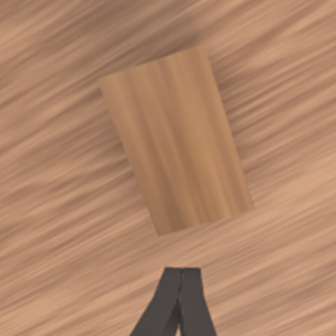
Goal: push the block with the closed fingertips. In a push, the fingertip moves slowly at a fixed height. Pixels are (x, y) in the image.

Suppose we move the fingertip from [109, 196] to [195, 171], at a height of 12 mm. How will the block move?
It slides, and turns counterclockwise by about 40° (seen from above).
